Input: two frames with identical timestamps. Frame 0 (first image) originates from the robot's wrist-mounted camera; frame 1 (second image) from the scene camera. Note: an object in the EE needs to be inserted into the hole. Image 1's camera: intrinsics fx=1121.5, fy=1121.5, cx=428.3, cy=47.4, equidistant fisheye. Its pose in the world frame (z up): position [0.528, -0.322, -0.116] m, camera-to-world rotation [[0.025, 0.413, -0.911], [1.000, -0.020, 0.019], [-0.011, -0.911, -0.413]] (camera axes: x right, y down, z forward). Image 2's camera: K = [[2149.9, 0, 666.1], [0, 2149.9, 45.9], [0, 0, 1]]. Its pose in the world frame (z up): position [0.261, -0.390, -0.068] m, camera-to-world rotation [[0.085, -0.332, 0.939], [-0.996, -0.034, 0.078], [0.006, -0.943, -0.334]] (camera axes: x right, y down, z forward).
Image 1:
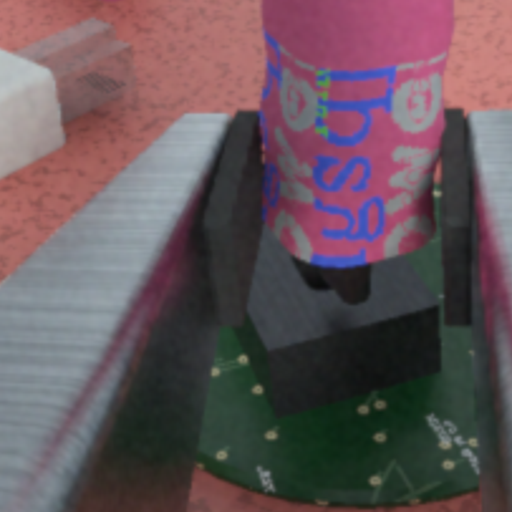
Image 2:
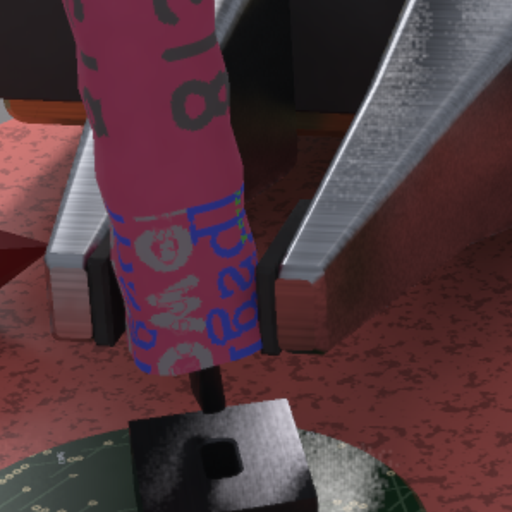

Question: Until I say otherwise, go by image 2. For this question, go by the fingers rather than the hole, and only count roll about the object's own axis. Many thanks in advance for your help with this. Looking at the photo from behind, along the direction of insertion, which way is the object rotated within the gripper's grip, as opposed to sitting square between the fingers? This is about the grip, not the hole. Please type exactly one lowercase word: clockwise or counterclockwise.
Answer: counterclockwise
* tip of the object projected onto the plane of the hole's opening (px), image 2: (210, 423)
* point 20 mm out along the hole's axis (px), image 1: (303, 73)
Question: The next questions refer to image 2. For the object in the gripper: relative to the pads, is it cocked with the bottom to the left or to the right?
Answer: right
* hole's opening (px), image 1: (317, 265)
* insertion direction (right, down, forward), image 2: [-0.01, 0.94, 0.33]
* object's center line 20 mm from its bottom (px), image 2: (177, 220)
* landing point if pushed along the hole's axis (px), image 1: (344, 308)
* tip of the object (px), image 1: (343, 284)
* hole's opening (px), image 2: (219, 457)
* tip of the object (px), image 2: (209, 399)
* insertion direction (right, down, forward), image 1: [0.01, 0.91, 0.41]
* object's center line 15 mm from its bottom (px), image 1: (350, 132)
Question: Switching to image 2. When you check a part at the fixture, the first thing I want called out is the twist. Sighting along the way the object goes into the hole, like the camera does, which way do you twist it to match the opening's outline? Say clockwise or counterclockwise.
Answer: clockwise
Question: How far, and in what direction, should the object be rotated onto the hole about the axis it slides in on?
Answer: 6 degrees clockwise
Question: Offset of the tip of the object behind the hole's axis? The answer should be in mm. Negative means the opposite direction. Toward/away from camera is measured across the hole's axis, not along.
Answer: 7.2
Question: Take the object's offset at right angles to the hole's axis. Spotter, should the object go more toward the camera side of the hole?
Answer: Yes
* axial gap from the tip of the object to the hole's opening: 2.7 mm
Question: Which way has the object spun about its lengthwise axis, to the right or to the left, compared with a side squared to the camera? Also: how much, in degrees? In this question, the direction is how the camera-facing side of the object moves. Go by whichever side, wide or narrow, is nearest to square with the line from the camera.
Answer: 8 degrees right
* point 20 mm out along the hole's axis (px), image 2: (206, 273)
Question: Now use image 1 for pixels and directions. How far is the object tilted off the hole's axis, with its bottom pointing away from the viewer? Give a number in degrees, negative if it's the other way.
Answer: -1
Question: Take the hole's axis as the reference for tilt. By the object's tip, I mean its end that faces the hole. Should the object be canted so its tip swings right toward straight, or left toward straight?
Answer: Right
